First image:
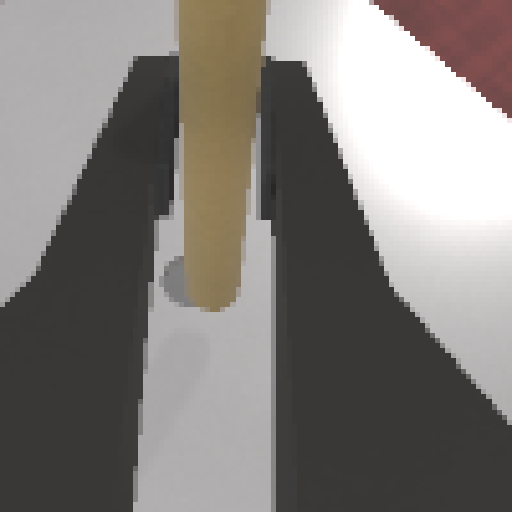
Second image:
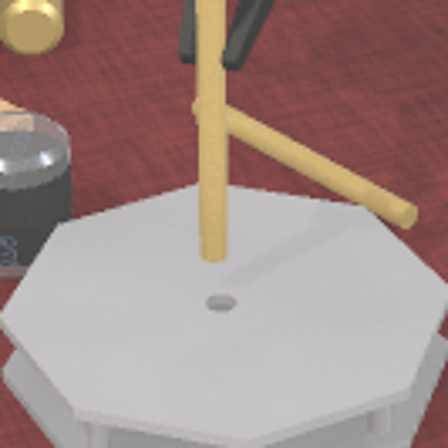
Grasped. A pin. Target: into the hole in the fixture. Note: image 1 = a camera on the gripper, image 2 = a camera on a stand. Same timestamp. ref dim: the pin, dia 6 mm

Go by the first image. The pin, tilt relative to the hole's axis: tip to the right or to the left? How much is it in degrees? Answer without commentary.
0°
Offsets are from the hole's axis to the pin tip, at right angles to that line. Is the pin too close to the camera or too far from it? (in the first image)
Too close
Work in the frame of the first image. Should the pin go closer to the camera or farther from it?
Farther
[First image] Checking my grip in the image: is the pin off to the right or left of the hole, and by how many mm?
Right, 3 mm
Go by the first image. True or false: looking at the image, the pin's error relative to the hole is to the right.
True
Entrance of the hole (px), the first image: (189, 280)
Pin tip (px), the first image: (212, 286)
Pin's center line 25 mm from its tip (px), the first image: (215, 211)
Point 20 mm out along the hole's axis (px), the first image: (188, 226)
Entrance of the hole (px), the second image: (221, 302)
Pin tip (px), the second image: (213, 254)
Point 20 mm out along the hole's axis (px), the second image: (220, 225)
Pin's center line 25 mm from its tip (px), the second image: (212, 156)
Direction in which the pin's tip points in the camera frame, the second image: [0.05, 0.82, 0.57]
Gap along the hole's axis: 10 mm
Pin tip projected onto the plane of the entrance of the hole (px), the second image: (214, 291)
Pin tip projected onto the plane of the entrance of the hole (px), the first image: (211, 309)
